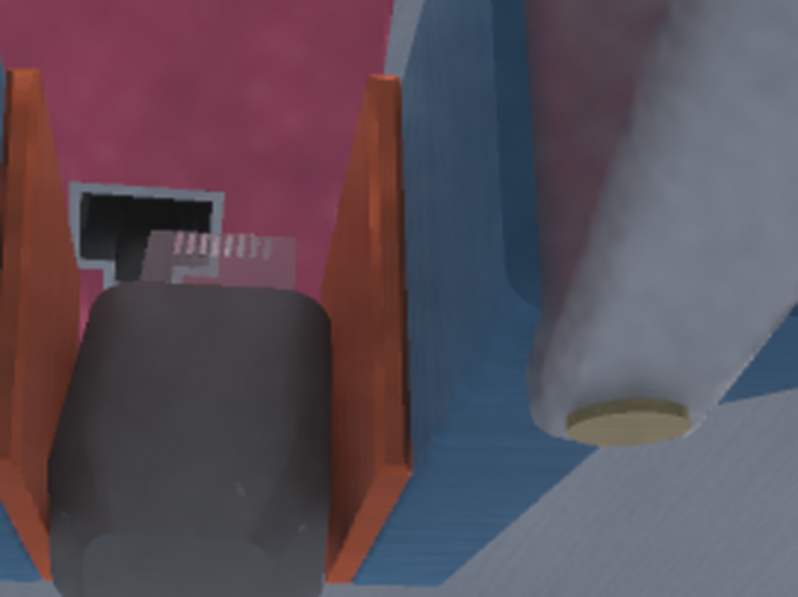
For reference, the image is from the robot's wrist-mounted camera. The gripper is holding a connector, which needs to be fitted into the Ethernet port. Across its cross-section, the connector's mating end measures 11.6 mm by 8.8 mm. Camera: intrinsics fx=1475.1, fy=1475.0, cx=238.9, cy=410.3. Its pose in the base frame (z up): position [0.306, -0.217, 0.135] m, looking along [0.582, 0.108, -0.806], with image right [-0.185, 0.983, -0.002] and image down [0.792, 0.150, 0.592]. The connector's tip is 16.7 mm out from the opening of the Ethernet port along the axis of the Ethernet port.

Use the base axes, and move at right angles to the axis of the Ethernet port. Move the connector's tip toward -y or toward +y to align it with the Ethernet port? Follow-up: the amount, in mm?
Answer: -y, 6 mm
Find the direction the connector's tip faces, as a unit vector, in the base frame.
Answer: [0.03, 0.06, -1.00]
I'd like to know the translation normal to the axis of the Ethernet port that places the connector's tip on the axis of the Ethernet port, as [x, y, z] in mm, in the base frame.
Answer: [7.1, -6.2, 0.0]
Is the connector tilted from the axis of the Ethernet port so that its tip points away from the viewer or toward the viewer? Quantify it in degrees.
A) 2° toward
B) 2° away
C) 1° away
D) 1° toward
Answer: B
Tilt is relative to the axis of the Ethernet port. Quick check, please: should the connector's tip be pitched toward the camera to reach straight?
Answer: Yes
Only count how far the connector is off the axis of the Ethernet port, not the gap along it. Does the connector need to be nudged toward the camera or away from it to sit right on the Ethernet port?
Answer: Away from it
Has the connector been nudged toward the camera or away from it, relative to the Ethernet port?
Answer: Toward it
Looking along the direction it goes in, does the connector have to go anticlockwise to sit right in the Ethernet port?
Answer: No
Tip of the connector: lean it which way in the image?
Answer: Left
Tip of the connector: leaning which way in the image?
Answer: Right
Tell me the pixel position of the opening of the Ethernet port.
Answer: (145, 230)
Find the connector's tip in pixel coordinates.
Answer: (223, 269)
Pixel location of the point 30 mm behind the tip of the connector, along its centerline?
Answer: (192, 493)
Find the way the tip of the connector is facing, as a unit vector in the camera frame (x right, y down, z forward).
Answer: [0.06, -0.56, 0.83]
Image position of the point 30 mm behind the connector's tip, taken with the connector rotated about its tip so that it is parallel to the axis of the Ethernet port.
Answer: (218, 509)
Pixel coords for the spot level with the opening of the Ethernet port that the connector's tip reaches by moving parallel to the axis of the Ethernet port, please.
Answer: (225, 173)
